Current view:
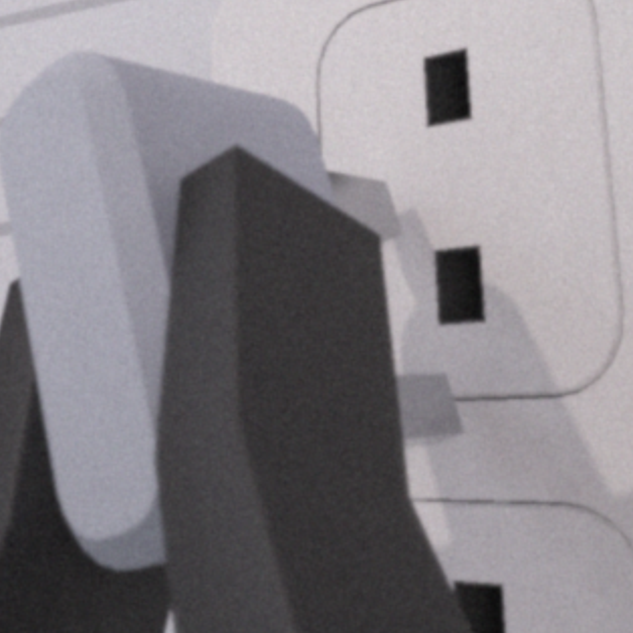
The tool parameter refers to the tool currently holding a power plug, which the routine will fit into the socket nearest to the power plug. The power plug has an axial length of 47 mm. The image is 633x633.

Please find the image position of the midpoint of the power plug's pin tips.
(411, 308)
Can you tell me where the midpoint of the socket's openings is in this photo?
(453, 184)
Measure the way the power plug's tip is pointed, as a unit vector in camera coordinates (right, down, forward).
[0.61, 0.15, 0.78]
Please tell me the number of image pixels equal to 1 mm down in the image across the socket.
9.1
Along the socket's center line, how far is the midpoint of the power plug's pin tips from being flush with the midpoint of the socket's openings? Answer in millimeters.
3 mm
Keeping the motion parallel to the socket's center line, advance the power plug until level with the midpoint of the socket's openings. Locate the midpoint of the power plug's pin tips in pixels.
(426, 309)
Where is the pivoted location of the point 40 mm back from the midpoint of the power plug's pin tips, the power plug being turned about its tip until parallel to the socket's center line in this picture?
(141, 292)
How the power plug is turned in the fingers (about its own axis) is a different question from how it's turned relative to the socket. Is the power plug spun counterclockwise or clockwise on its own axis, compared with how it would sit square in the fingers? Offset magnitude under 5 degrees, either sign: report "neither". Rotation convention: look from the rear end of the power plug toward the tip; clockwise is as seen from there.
neither
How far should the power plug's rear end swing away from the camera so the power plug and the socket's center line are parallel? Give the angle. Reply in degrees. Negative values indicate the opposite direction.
-0.1
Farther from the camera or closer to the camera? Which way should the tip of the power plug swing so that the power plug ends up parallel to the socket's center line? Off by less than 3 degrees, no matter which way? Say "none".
none
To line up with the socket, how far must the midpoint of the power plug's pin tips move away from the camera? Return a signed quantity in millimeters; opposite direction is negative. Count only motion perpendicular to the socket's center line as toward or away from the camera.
-1
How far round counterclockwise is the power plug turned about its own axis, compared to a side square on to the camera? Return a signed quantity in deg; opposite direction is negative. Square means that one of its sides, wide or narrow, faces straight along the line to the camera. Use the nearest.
22.7
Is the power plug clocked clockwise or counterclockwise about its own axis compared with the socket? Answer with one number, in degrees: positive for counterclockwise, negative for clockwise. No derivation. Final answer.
16.4
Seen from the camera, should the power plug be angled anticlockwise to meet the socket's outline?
No
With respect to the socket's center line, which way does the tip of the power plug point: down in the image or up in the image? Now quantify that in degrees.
Up, 0.4 degrees
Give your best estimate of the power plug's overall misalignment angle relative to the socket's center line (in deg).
0.5 degrees
